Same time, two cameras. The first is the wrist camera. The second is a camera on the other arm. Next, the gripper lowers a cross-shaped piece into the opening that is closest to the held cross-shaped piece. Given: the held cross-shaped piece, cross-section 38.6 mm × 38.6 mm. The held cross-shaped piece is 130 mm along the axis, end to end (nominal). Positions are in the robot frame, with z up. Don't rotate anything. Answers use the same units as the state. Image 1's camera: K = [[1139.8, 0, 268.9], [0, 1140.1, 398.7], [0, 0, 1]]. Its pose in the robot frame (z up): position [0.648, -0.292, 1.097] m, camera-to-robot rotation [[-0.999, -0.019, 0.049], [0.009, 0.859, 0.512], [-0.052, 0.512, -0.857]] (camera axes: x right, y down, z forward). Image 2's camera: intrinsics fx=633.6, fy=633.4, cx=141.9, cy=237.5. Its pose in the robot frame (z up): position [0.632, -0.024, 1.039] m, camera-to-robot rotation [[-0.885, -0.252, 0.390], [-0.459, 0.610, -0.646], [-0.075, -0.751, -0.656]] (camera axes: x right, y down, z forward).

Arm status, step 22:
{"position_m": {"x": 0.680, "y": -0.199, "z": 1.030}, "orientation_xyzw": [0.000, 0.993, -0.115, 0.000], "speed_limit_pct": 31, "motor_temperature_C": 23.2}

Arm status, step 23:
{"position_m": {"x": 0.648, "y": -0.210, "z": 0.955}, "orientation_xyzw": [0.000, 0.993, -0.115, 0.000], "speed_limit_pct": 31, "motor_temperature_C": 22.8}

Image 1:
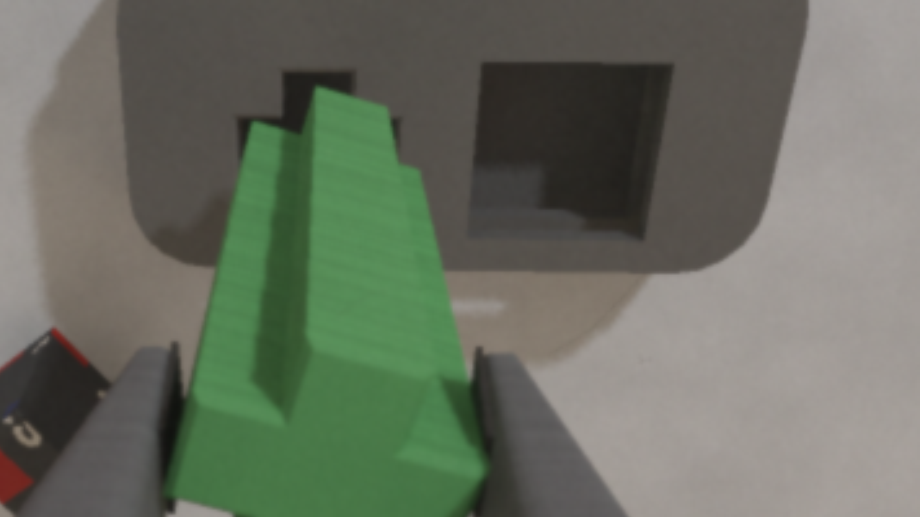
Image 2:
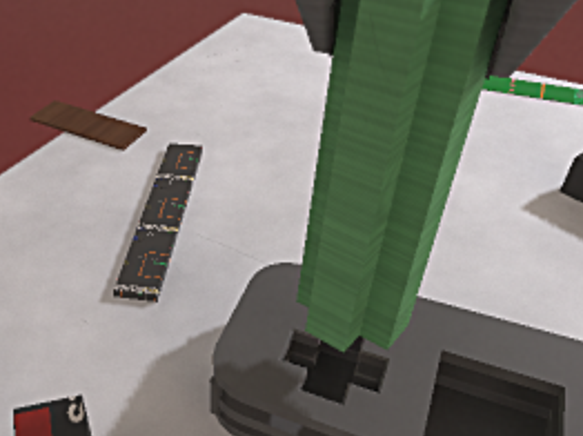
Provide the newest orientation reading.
[0.000, 0.993, -0.115, 0.000]
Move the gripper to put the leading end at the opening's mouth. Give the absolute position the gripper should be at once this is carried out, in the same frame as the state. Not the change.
{"x": 0.651, "y": -0.207, "z": 0.930}
